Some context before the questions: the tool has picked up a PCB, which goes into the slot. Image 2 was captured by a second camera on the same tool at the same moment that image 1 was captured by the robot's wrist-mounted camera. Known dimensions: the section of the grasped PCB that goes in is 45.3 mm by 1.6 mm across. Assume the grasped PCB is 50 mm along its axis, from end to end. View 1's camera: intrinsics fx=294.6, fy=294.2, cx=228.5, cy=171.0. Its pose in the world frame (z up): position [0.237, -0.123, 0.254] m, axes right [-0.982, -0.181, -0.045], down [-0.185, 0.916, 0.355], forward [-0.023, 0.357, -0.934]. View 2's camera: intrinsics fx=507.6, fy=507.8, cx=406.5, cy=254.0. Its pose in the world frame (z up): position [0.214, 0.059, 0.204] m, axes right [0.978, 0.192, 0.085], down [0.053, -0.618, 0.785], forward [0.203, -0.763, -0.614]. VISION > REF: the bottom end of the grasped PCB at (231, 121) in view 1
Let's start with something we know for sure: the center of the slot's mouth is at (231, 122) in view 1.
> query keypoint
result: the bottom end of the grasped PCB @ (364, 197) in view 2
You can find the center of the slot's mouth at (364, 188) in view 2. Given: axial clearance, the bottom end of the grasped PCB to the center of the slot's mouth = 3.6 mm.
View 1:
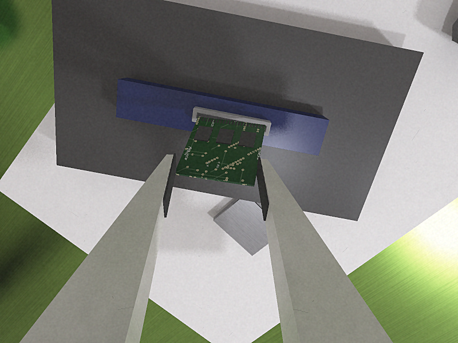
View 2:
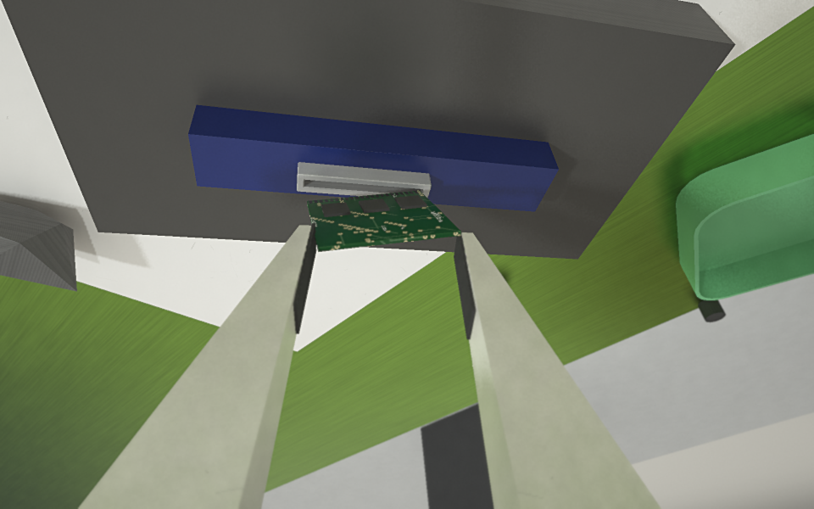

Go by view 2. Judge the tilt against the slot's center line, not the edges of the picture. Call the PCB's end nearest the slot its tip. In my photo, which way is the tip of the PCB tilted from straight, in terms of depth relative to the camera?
Away from the camera
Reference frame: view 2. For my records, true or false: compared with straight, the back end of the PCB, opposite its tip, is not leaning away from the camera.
True
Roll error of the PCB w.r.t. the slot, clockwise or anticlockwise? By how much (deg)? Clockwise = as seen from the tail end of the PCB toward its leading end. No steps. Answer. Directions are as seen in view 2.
anticlockwise, 8°
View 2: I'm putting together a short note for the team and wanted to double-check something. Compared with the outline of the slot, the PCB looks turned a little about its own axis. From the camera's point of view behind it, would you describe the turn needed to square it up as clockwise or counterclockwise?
Clockwise
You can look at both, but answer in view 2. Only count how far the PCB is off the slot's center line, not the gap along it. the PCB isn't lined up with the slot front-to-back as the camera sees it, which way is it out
back, away from the camera
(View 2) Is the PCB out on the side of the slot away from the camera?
Yes
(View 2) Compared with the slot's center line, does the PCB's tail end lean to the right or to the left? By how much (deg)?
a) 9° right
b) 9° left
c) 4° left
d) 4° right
a
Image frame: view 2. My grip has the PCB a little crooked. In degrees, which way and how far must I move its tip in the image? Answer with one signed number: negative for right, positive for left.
-9°
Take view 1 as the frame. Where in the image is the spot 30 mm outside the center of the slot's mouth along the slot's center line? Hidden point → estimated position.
(229, 132)
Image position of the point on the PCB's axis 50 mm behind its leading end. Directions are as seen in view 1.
(213, 179)
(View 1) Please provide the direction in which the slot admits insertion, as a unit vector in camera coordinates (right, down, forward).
[0.04, -0.36, 0.93]
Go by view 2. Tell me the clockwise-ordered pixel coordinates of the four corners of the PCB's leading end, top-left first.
(307, 200), (418, 190), (418, 194), (308, 204)
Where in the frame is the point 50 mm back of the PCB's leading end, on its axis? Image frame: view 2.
(391, 241)
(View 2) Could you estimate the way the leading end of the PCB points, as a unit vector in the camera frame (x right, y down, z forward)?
[-0.24, -0.37, 0.90]
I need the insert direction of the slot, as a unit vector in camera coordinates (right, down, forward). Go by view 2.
[-0.08, -0.78, 0.61]
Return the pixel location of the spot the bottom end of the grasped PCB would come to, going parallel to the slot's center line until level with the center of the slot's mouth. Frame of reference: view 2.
(364, 190)
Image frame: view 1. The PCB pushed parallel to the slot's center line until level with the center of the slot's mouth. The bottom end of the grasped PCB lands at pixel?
(231, 120)
